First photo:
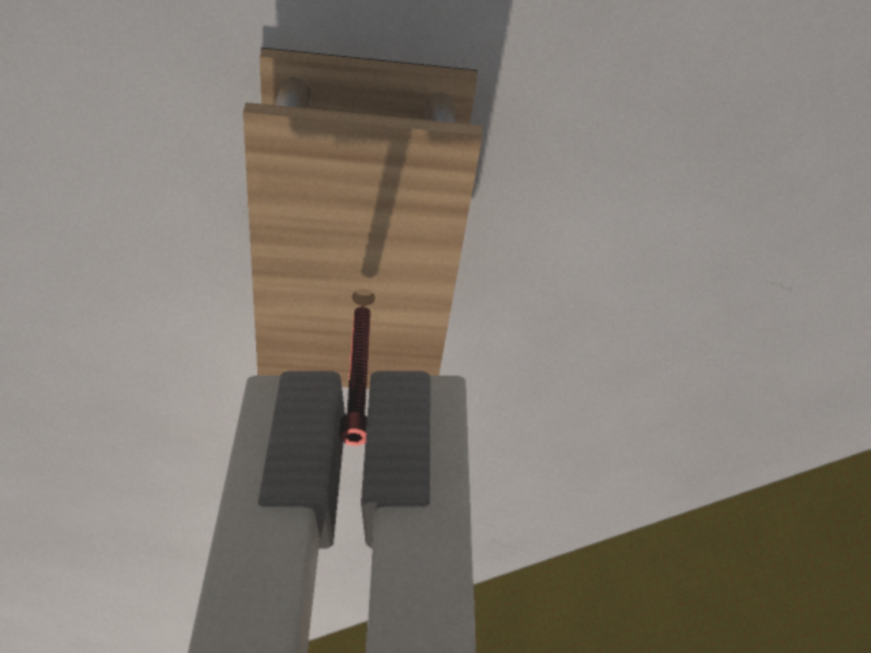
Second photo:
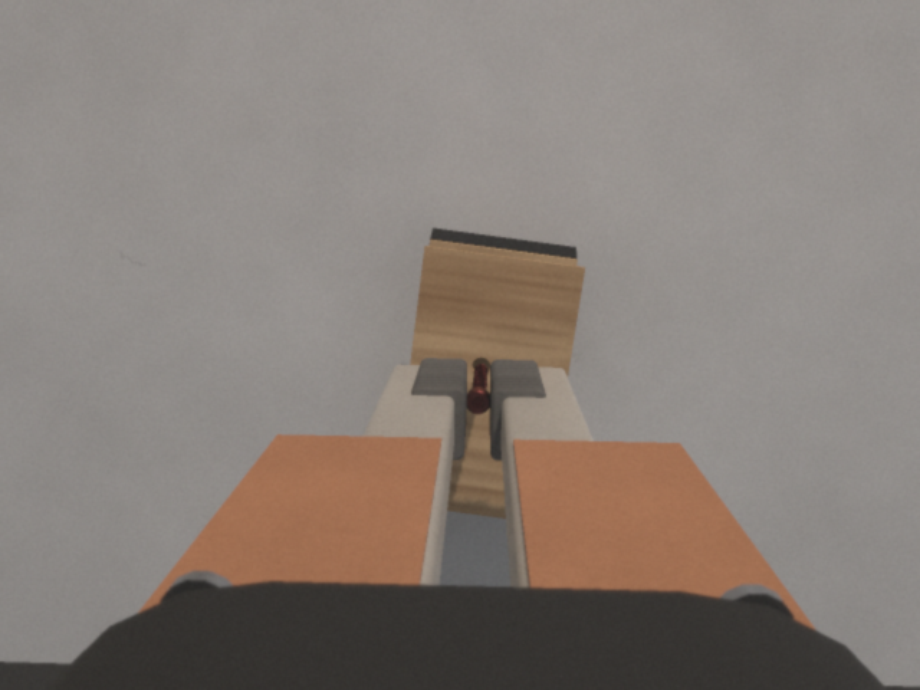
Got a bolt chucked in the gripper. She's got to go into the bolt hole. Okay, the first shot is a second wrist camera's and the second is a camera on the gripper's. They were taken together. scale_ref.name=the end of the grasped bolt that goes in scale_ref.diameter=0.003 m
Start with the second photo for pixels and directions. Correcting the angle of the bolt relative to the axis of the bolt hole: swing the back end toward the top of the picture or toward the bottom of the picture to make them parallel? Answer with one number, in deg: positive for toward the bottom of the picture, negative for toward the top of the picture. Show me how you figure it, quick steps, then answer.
Tip at (481, 370)
20 mm back along its center line: (478, 393)
If it were straight, that would be at (479, 393)
The difference has a component of 0.0 px toward the bottom of the picture
At about 5.04 px/mm, that's 0.0 / 5.04 = 0.0 mm
Its back end leans asin(0.0 / 20) = 0° that way
=> 0
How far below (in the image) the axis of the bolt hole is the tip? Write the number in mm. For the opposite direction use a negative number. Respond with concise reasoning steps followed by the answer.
Tip at (481, 370), bolt hole at (481, 366)
Gap along the axis ≈ 3.6 mm
Pushed straight in, it lands at (481, 366)
Its miss has a component of 0.0 px toward the top of the picture
Scale that way ≈ 4.45 px/mm
Offset = 0.0 / 4.45 = 0.0 mm
=> 0.0
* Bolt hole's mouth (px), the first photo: (363, 297)
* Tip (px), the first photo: (362, 311)
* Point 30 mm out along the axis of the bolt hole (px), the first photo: (352, 435)
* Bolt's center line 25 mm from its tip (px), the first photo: (355, 427)
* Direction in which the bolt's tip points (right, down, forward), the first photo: [-0.02, -0.71, 0.71]
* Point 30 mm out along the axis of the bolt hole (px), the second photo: (479, 402)
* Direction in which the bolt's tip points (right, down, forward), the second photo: [0.04, -0.20, 0.98]
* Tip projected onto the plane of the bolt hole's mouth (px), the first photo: (363, 297)
